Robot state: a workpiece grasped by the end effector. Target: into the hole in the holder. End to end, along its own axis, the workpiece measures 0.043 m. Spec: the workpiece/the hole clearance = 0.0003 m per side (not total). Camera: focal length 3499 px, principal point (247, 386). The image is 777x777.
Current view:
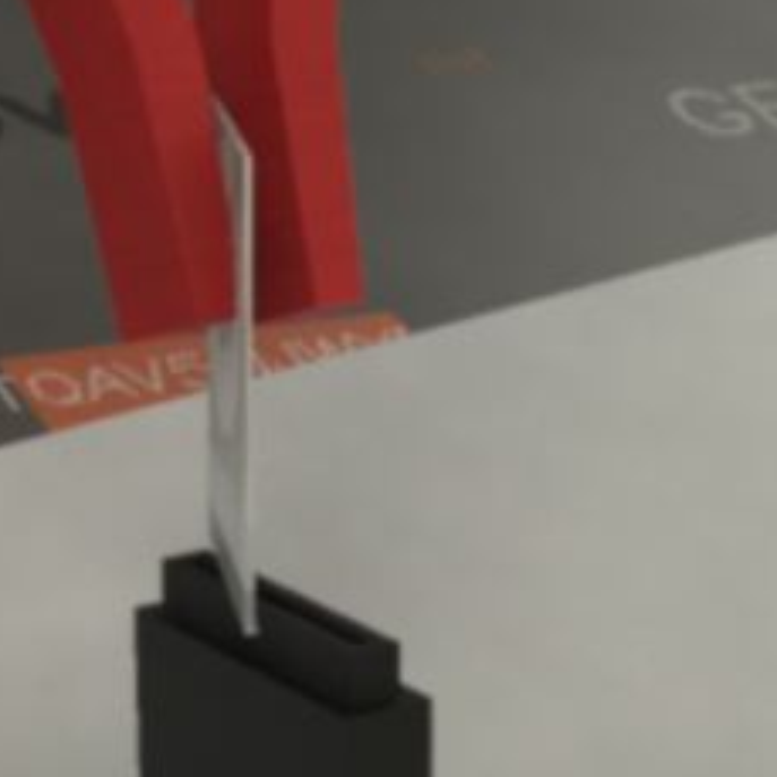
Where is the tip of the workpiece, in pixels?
(230, 581)
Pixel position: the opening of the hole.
(275, 598)
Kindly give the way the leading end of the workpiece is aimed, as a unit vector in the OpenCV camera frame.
[0.01, 0.96, 0.28]
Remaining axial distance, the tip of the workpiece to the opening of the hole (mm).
0.4 mm
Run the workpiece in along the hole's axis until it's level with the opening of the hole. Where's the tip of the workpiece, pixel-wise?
(230, 585)
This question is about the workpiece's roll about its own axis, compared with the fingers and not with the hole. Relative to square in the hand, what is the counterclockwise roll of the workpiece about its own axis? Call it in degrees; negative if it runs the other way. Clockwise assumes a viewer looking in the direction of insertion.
-25
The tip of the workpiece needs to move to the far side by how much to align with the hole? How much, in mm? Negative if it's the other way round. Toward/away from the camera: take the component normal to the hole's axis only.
-4.1
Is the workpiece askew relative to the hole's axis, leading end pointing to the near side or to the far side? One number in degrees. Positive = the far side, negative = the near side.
1
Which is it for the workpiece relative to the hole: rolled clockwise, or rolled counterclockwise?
clockwise
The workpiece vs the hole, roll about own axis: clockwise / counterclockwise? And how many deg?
25° clockwise
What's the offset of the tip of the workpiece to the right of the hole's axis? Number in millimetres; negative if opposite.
-4.1
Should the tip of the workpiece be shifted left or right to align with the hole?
right
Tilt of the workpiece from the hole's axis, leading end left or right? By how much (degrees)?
1° left
